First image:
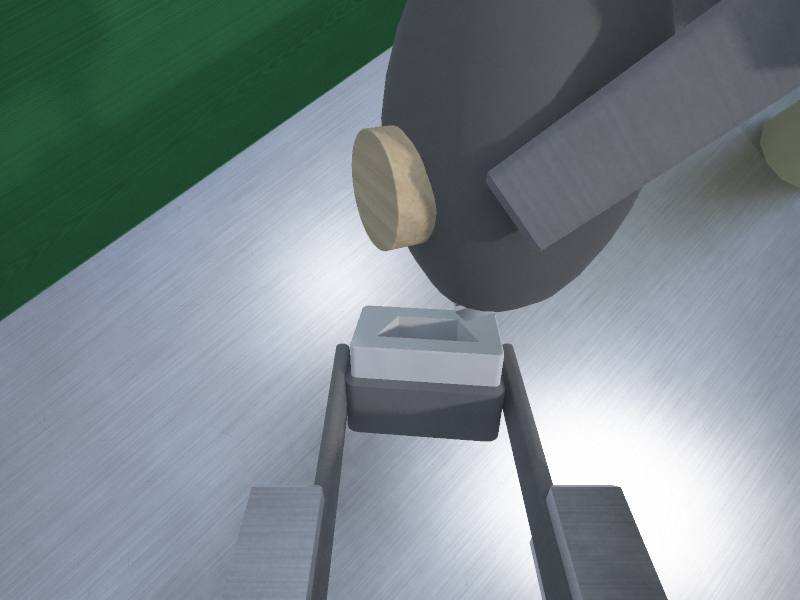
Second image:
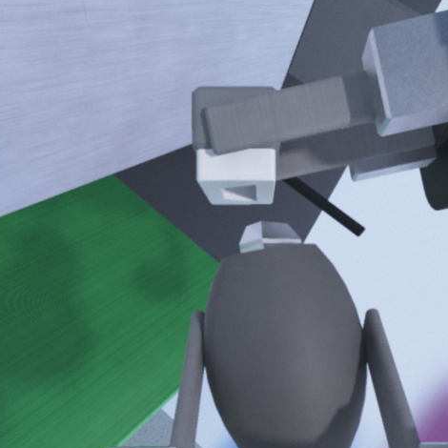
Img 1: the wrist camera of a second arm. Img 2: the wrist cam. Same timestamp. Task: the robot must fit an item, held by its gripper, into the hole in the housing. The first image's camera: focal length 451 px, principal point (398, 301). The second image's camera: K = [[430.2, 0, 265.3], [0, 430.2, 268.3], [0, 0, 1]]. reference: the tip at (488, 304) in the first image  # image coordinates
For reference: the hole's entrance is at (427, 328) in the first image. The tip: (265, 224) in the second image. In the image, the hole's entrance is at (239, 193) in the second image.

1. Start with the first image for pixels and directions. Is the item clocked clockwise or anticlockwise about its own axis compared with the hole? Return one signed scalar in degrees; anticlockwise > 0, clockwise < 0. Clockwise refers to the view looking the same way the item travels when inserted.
30
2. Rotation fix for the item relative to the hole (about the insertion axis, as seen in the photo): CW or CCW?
CW
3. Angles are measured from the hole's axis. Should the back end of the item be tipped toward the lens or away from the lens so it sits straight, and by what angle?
Away from the lens, 9°
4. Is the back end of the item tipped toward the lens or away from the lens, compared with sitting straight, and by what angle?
Toward the lens, 9°
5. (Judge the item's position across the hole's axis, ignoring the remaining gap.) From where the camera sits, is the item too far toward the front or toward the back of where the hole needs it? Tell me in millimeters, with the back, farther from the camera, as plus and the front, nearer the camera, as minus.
-8 mm
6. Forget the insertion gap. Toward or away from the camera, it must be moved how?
Away from the camera
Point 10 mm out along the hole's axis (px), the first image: (429, 295)
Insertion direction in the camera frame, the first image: [-0.02, 0.89, 0.45]
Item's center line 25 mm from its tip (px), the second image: (278, 305)
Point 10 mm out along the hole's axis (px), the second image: (239, 223)
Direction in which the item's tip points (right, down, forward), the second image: [-0.16, -0.99, 0.03]
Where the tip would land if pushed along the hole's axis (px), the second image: (264, 184)
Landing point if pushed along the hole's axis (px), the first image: (482, 348)
